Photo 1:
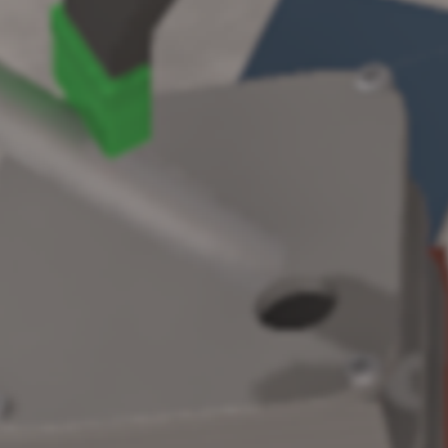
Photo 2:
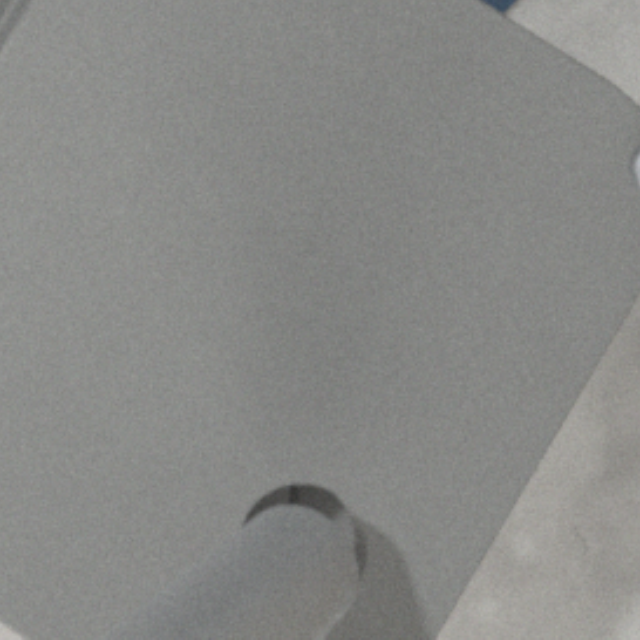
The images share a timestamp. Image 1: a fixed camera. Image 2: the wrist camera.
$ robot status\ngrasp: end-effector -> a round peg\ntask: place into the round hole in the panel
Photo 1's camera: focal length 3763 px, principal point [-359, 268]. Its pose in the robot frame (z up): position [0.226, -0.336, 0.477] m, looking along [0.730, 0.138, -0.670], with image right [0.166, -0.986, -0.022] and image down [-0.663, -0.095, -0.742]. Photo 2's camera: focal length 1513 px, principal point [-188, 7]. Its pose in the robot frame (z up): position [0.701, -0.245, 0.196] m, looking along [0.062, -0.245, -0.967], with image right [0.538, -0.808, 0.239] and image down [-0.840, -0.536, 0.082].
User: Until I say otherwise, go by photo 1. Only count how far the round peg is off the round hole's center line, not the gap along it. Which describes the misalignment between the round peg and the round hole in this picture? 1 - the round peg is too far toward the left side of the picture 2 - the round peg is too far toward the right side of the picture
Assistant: 1
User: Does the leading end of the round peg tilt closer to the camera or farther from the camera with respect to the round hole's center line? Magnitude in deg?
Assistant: Farther, 12.9°
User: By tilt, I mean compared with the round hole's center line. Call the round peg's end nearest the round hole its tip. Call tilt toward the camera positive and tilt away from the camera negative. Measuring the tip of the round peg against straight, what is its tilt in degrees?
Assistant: -12.9°
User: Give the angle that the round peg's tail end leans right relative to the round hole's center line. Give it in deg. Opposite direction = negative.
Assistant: -30.4
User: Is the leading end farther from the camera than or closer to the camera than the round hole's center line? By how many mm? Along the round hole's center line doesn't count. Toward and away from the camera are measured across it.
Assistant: 0 mm
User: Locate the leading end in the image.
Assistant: [259, 262]
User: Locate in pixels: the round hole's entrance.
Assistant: [295, 303]
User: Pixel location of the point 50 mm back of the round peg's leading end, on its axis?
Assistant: [57, 140]
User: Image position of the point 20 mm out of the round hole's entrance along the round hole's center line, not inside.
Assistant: [272, 212]
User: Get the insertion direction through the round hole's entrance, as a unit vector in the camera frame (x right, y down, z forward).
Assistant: [0.29, 0.74, 0.61]
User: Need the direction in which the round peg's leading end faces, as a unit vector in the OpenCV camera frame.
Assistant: [0.72, 0.38, 0.58]
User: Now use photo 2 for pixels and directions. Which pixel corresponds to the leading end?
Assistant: [299, 563]
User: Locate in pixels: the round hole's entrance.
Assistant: [302, 549]
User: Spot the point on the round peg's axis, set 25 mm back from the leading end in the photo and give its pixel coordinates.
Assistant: [223, 636]
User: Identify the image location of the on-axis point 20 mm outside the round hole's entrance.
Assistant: [373, 612]
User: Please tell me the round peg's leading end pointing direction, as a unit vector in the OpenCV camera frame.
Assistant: [0.53, 0.06, 0.84]
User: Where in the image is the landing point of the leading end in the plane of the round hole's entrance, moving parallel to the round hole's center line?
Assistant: [267, 534]
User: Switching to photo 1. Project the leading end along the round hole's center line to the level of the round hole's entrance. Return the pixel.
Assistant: [271, 308]
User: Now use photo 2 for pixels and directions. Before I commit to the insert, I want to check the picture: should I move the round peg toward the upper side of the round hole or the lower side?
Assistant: Move it toward the lower side in the picture.
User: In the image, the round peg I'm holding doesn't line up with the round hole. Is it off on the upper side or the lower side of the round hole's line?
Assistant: upper
